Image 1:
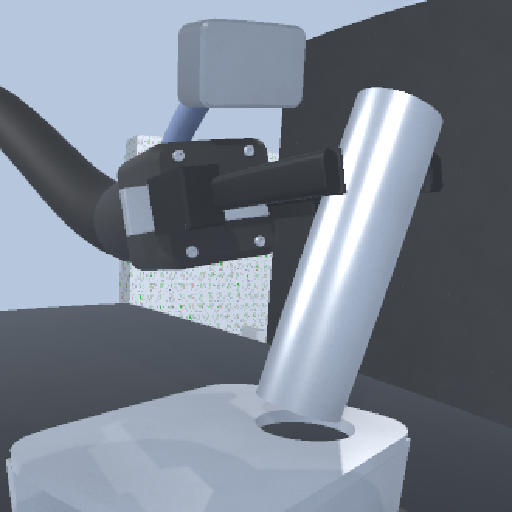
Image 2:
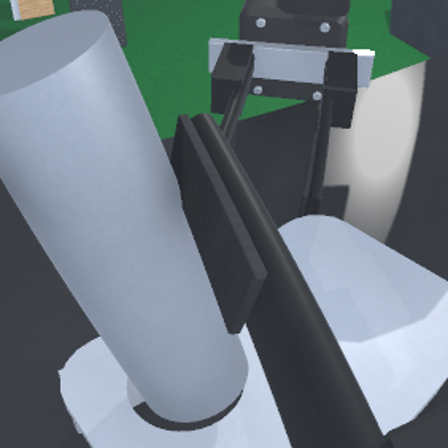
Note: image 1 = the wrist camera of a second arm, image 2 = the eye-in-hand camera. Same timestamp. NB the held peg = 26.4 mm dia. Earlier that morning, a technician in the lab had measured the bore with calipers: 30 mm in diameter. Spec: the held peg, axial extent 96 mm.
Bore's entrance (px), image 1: (305, 424)
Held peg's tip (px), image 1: (298, 405)
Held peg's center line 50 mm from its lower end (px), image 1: (353, 245)
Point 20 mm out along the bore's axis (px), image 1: (311, 358)
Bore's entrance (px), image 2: (185, 382)
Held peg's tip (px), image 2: (195, 376)
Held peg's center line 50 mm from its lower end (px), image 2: (131, 254)
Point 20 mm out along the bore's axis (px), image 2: (187, 342)
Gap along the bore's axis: 5.3 mm
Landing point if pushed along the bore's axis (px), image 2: (194, 386)
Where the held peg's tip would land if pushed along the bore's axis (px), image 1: (296, 423)
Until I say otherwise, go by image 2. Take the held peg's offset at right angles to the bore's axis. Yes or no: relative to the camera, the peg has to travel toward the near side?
No
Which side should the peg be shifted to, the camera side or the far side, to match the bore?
The far side, 1.5 mm.
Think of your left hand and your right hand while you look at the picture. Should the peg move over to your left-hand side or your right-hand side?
It should move over to the left-hand side.
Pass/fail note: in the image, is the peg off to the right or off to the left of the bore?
Off to the right
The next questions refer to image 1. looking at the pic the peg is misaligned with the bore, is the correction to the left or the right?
to the right
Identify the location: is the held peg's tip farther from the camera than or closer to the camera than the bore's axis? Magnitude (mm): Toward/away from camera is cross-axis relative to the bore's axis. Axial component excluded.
Farther, 0.5 mm
